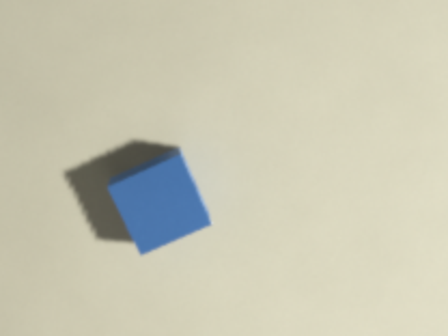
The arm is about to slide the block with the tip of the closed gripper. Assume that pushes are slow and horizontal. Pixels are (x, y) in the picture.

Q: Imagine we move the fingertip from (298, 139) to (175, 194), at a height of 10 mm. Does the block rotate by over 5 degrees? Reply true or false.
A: false
